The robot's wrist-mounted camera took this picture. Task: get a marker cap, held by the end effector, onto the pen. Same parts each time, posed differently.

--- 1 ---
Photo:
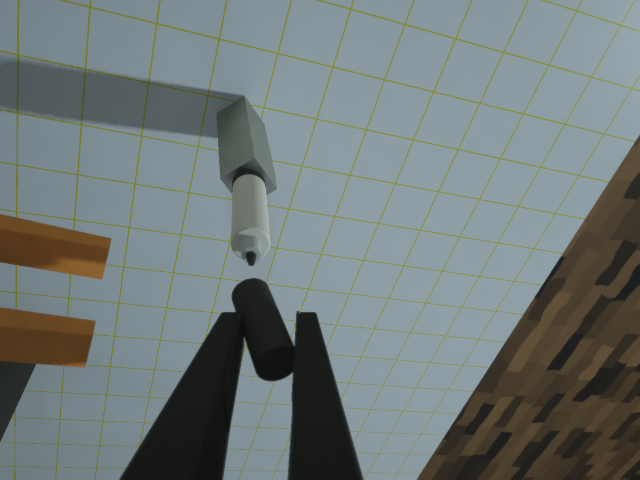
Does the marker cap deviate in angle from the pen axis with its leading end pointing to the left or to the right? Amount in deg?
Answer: 12° left
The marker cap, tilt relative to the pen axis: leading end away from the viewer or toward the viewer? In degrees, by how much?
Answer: 0°
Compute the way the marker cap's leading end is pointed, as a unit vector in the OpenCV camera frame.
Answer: [-0.32, -0.50, 0.80]

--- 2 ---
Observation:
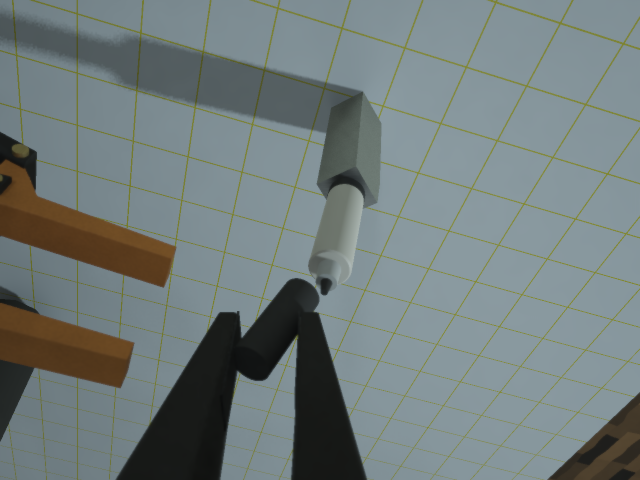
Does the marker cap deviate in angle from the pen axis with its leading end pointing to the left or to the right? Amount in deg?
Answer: 15° right
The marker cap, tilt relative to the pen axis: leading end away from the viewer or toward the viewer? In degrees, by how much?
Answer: 4° toward
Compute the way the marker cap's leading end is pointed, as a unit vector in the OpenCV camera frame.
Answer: [0.41, -0.51, 0.76]

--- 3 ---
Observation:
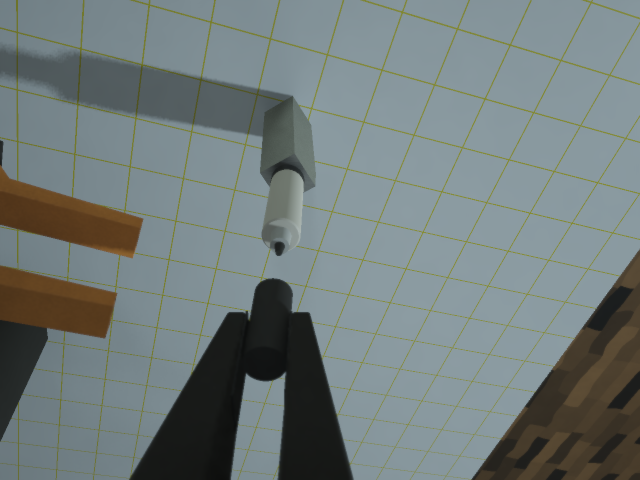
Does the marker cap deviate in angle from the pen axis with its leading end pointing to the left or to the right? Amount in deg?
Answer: 0°
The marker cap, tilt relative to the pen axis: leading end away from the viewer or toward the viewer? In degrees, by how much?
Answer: 0°
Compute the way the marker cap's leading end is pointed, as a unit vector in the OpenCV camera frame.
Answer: [0.00, -0.49, 0.87]

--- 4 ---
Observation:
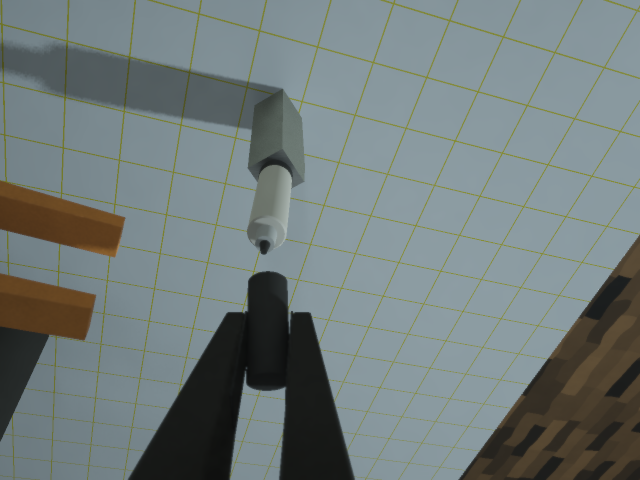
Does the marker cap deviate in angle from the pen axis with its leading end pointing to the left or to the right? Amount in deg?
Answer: 7° left
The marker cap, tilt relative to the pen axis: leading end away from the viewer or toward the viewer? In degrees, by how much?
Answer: 21° toward
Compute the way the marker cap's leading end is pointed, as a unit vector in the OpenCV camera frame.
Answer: [-0.06, -0.79, 0.61]

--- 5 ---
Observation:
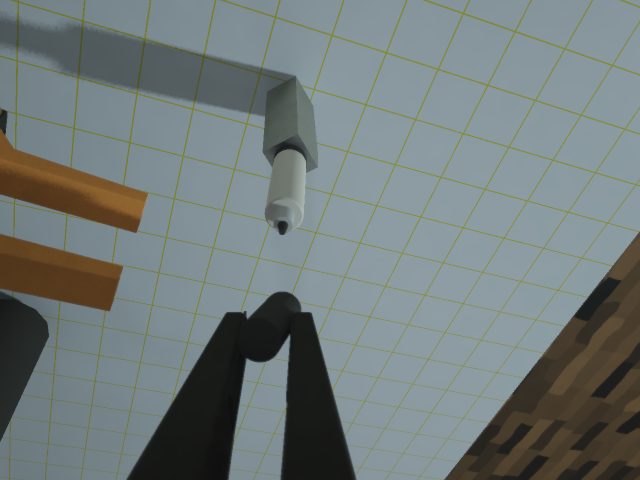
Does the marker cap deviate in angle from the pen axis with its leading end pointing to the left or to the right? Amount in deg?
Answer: 10° right
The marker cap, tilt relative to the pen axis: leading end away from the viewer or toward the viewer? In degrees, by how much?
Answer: 23° away
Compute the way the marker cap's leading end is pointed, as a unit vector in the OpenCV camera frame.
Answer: [0.13, -0.13, 0.98]

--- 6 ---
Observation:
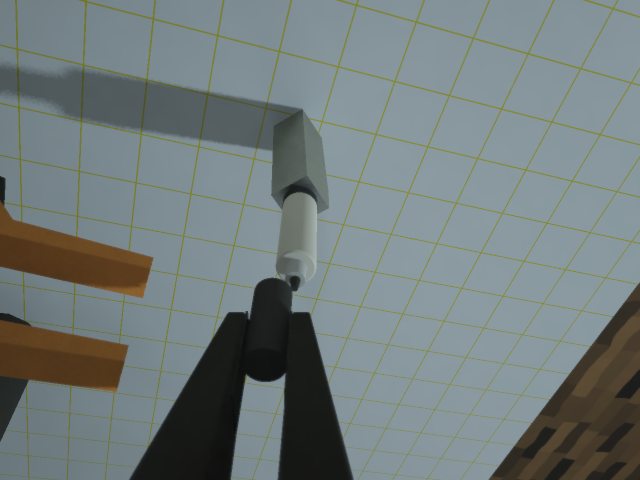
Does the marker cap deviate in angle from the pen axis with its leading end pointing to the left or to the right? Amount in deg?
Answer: 0°
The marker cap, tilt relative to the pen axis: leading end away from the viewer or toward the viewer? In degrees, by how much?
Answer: 0°
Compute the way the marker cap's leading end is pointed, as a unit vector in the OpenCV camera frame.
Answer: [0.00, -0.51, 0.86]

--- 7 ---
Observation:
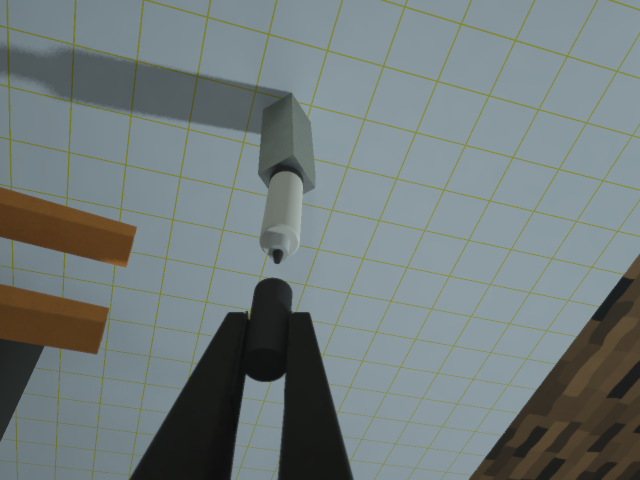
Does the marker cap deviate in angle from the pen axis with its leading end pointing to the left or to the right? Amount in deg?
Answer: 0°
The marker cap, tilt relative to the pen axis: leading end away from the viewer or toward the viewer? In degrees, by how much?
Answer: 0°
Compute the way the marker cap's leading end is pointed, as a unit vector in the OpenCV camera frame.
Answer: [0.00, -0.51, 0.86]
